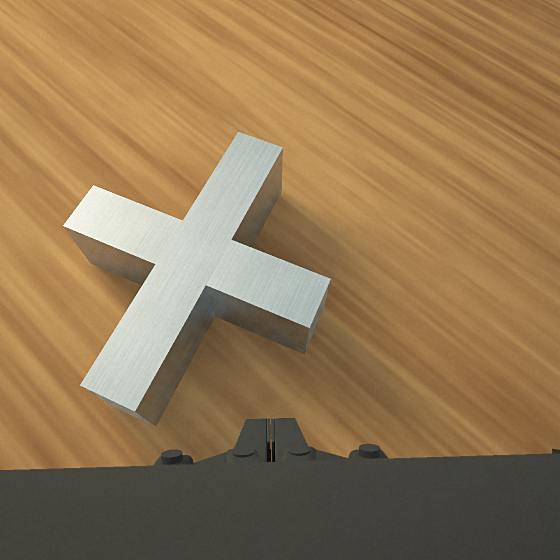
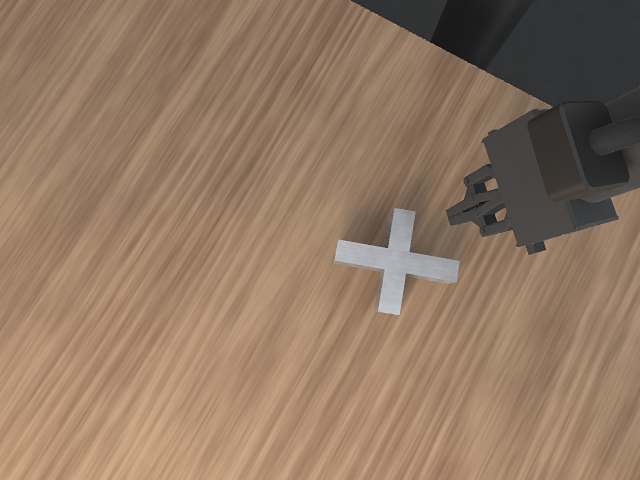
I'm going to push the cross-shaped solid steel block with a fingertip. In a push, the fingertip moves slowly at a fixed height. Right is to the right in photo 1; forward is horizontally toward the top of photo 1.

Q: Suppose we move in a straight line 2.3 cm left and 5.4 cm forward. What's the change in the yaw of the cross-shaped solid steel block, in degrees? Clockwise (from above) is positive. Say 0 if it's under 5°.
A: 0
